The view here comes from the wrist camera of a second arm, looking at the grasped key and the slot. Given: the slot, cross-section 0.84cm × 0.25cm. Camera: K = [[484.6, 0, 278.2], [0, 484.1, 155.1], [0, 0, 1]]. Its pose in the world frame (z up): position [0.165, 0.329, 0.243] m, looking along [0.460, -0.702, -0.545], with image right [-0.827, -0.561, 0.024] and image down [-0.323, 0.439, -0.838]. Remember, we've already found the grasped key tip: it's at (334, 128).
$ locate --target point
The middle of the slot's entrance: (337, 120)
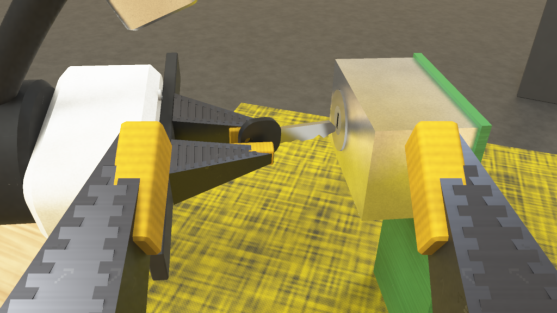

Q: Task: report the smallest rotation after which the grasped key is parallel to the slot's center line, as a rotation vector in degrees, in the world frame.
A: [-3, 3, -17]
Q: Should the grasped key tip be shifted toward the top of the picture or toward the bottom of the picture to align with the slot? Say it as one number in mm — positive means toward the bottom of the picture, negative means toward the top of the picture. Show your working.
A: Tip at (334, 128), slot at (337, 120)
Gap along the axis ≈ 1.9 mm
Pushed straight in, it lands at (338, 127)
Its miss has a component of 7.5 px toward the bottom of the picture
Scale that way ≈ 2.07 px/mm
Offset = 7.5 / 2.07 = 3.6 mm
Answer: -3.6
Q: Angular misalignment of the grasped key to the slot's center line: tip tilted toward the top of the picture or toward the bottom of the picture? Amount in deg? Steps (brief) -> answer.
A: Tip at (334, 128)
30 mm back along its center line: (277, 135)
If it were straight, that would be at (272, 130)
The difference has a component of 5.5 px toward the bottom of the picture
At about 2.14 px/mm, that's 5.5 / 2.14 = 2.6 mm
Its rear end leans asin(2.6 / 30) = 5° that way, so its tip points toward the top of the picture
Answer: Up, 5°
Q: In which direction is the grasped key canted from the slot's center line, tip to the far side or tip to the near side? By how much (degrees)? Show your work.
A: If it were straight, the grasped key would be seen about 77° from end-on
It's seen about 60° from end-on
Its rear end leans 77 - 60 = 17° to the near side, so its tip points to the far side
Answer: Far side, 17°
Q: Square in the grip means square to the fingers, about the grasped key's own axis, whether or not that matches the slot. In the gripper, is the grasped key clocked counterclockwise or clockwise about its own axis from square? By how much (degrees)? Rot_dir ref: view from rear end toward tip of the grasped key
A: Hard to tell from this view: probably between 8° counterclockwise and 36° counterclockwise. A closer look or another angle would help.
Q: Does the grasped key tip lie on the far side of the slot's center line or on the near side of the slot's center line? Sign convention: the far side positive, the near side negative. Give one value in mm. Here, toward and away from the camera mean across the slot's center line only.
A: -0.7
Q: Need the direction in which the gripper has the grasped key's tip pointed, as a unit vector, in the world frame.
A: [-0.53, -0.85, -0.07]
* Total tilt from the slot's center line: 18°
